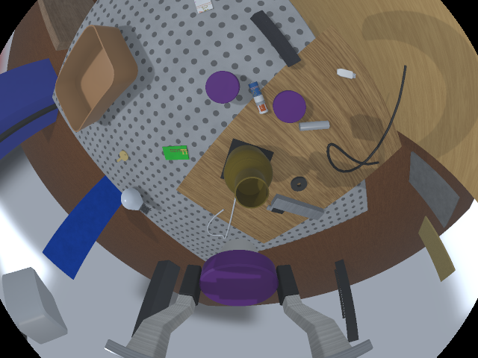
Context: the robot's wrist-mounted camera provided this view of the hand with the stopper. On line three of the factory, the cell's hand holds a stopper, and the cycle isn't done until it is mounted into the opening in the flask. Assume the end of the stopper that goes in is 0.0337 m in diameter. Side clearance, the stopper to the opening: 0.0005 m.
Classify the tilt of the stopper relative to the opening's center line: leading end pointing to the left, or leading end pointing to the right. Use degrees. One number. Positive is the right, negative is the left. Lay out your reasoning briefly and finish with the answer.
Leading end at x=238, y=251
30 mm back along its center line: x=238, y=283
If it were straight, that would be at x=238, y=283
The difference has a component of 0.0 px to the right
At about 1.65 px/mm, that's 0.0 / 1.65 = 0.0 mm
Its tail end leans asin(0.0 / 30) = 0° that way
Final answer: 0
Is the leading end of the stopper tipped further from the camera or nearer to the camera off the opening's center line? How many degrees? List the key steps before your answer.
Leading end at x=238, y=251
30 mm back along its center line: x=238, y=283
If it were straight, that would be at x=238, y=283
The difference has a component of 0.0 px further from the camera
At about 0.89 px/mm, that's 0.0 / 0.89 = 0.0 mm
Its tail end leans asin(0.0 / 30) = 0° that way
Final answer: 0°
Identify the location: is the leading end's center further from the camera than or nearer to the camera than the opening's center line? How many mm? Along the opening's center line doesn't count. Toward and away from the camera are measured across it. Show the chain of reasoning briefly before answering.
Leading end at x=238, y=251, opening at x=251, y=193
Gap along the axis ≈ 72.1 mm
Pushed straight in, it lands at x=238, y=206
Its miss has a component of 12.3 px further from the camera
Scale that way ≈ 0.82 px/mm
Offset = 12.3 / 0.82 = 15.0 mm
Final answer: further, 15.0 mm
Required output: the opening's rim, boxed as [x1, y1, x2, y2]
[235, 178, 267, 207]
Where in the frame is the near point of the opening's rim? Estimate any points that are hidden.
x=250, y=178
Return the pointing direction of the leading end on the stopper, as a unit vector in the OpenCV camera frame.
[0.00, -0.31, 0.95]
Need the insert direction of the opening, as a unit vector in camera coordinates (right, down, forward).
[0.00, -0.31, 0.95]
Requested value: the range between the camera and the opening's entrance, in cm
18.0 cm
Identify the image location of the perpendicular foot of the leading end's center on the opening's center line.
x=259, y=234
